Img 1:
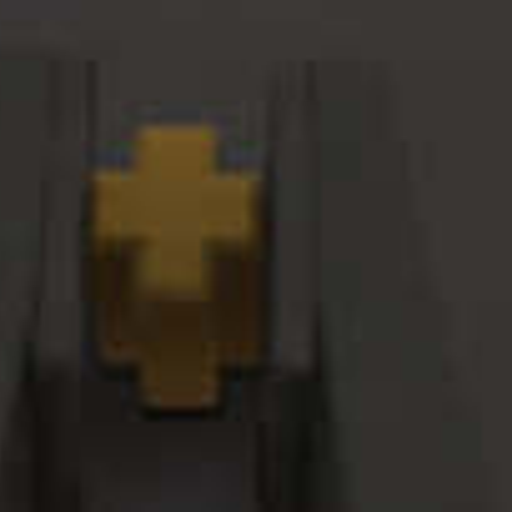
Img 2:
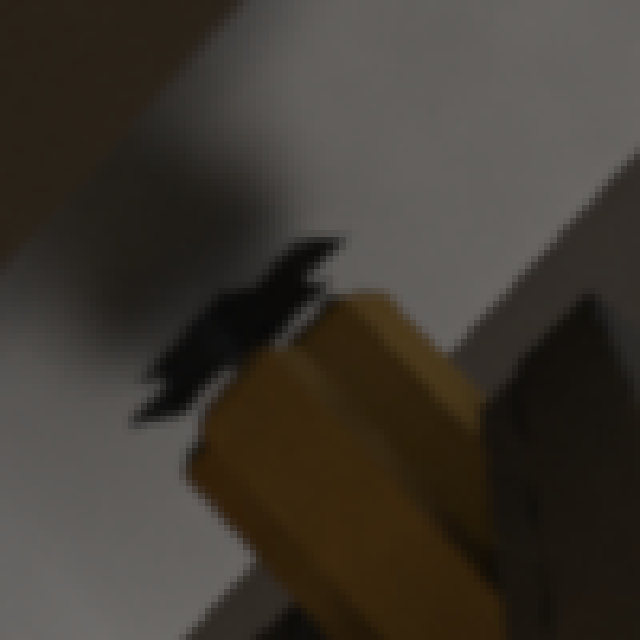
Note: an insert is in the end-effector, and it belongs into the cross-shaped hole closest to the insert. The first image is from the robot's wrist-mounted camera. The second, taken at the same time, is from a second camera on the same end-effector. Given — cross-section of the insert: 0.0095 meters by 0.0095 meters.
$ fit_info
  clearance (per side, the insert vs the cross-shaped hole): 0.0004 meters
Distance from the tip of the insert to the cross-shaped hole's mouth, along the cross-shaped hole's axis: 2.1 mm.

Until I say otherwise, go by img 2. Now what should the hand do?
It's lined up and straight, so guide it straight in.
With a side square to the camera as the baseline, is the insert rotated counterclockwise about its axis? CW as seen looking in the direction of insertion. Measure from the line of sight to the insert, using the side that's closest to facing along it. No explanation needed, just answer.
Yes
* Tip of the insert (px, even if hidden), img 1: (182, 333)
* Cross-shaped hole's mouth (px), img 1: (182, 340)
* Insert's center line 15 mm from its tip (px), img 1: (178, 274)
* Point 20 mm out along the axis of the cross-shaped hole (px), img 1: (183, 269)
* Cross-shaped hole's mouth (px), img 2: (237, 330)
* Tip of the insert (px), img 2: (273, 370)
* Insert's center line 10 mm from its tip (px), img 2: (447, 559)
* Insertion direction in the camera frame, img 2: [-0.67, -0.68, 0.30]
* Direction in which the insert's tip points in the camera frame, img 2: [-0.69, -0.67, 0.28]
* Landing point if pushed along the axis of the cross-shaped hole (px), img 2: (238, 330)
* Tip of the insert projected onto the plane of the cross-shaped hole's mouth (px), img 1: (182, 340)
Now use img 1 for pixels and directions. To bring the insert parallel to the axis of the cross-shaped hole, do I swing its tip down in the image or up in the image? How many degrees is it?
Up, 1°
